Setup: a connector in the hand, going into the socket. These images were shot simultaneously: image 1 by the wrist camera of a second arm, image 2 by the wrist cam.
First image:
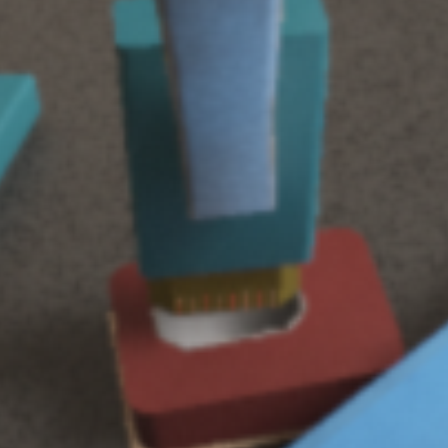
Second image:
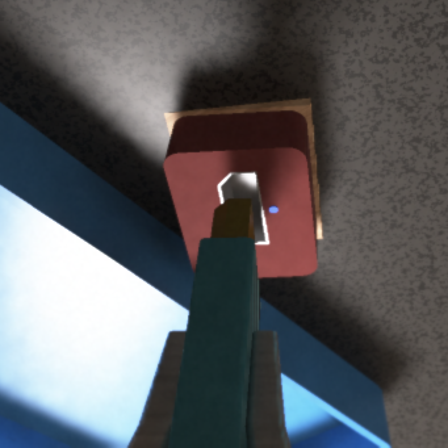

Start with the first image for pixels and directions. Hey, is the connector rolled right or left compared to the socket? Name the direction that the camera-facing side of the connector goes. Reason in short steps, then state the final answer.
Across its tip, its midline runs from (149, 300) to (298, 286)
Matched to the socket, that would run from (149, 304) to (297, 282)
So it's rolled about 4° left
Answer: Left

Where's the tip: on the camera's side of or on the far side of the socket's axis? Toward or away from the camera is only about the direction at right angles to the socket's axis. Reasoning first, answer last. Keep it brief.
The first image: tip at (223, 293), socket at (231, 318)
The second image: tip at (236, 232), socket at (243, 209)
Let g be the gap along the axis, d the offset away from the first image's camera, and s the offset to the right in the first image
s ≈ -0.9 mm
In the first image it looks 3.8 mm out along the axis: 0.63 g + 0.77 d = 3.8
In the second image it looks -1.0 mm across the axis (right is positive): 1.0 d + 0.08 s = -1.0
Solving: g = 7.2 mm, d = -0.9 mm
Answer: Camera's side

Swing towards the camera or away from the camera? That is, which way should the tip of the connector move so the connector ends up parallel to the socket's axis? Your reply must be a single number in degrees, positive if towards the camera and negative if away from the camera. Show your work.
If it were straight, the connector would be seen about 41° from end-on
It's seen about 41° from end-on
Its back end leans 41 - 41 = 0°
Answer: 0
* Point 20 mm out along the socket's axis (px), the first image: (224, 228)
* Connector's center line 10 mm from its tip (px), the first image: (222, 246)
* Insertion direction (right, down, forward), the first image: [0.00, 0.55, 0.83]
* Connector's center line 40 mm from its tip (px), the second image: (216, 426)
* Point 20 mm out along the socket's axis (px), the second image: (235, 285)
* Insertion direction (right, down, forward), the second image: [0.00, -0.61, 0.79]
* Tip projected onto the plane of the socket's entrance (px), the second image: (239, 207)
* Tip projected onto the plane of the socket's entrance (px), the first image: (226, 323)
